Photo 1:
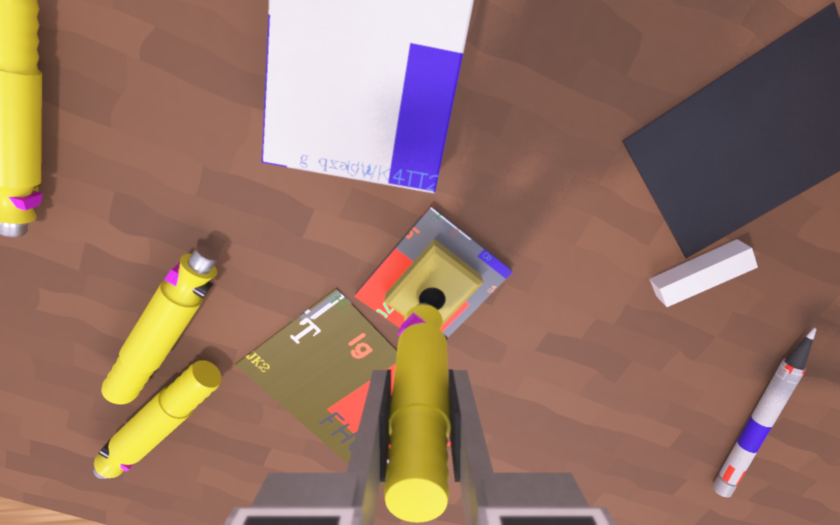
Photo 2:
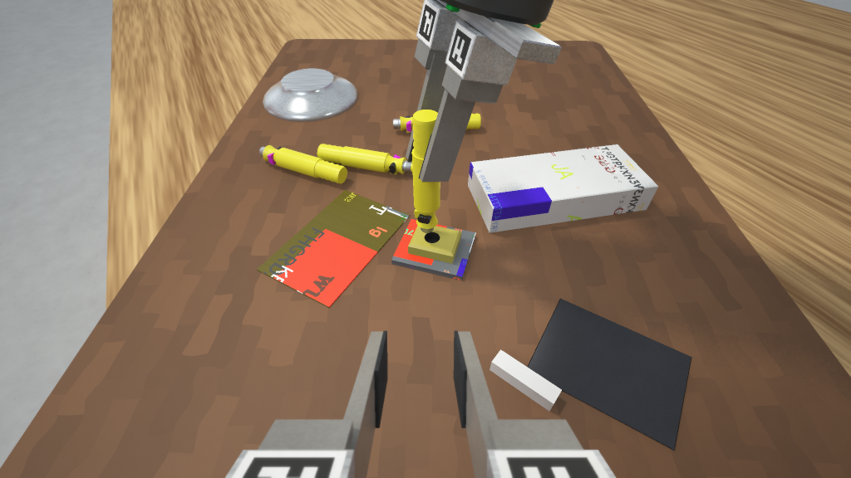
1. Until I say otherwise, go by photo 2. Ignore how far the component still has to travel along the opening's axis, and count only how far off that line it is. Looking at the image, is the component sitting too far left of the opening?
Yes
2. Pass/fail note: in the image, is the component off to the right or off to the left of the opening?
Off to the left
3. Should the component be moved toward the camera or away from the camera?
toward the camera
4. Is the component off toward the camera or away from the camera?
away from the camera
